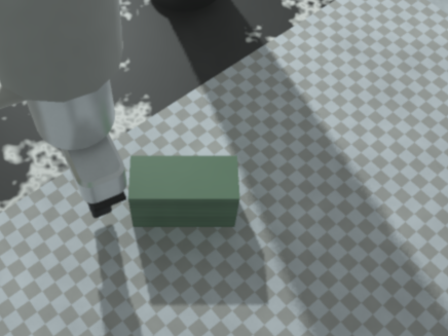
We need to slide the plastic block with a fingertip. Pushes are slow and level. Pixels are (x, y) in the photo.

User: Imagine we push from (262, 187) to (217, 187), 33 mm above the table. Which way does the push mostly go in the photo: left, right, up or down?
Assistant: left

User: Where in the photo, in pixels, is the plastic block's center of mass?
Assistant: (183, 192)

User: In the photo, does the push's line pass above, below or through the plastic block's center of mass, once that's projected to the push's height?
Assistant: Through it

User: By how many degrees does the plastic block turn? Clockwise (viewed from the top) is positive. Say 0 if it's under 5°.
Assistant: 0
